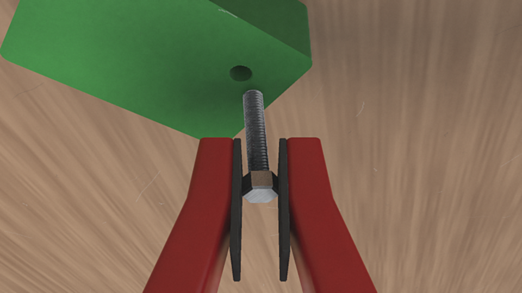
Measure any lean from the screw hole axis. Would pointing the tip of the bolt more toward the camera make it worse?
Yes

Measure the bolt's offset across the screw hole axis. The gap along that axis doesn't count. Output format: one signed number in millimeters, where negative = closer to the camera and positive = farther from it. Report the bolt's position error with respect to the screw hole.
6.7

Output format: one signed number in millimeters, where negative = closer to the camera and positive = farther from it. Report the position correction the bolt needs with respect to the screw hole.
-6.7

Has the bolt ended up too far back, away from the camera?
Yes

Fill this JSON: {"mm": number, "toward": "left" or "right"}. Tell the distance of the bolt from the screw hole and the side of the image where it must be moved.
{"mm": 3.7, "toward": "left"}

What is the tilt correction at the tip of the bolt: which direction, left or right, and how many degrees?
Right, 4°
